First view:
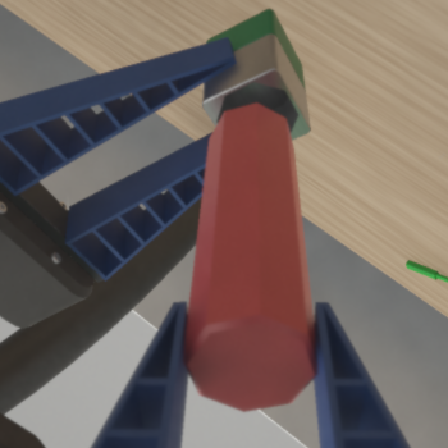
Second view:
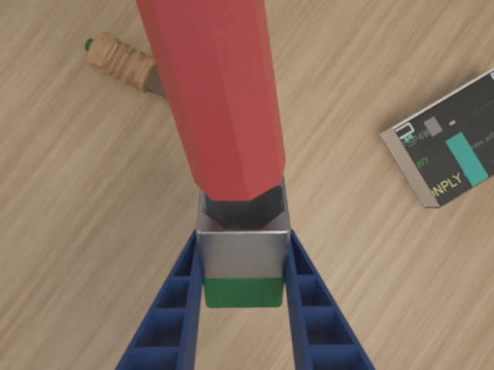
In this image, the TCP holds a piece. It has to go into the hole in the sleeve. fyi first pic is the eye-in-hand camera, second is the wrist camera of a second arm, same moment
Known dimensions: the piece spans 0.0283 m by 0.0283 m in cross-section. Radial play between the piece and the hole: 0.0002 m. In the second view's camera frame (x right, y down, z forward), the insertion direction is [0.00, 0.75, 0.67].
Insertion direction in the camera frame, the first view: [-0.01, -0.73, 0.68]
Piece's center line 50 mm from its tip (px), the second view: (205, 15)
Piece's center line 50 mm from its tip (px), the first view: (251, 216)
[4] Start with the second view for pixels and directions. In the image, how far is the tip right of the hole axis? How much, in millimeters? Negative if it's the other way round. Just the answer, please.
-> -0.5
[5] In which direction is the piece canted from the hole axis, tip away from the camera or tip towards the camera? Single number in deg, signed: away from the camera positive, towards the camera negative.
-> -4
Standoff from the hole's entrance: 13.4 mm
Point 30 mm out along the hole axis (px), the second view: (242, 127)
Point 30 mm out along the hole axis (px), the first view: (259, 169)
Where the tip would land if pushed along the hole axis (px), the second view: (241, 203)
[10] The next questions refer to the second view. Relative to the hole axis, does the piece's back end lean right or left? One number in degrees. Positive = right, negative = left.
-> -10
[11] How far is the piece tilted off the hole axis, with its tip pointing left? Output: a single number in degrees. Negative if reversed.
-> -10
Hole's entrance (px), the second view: (243, 199)
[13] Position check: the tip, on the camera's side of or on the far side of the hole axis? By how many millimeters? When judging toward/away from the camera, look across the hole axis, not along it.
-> Camera's side, 2.4 mm
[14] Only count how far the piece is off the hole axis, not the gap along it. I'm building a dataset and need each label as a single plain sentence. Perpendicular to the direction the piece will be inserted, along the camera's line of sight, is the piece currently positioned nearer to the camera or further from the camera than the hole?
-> It is positioned nearer to the camera.
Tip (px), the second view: (241, 174)
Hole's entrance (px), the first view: (257, 118)
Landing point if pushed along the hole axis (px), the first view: (251, 119)
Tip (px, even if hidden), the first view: (251, 141)
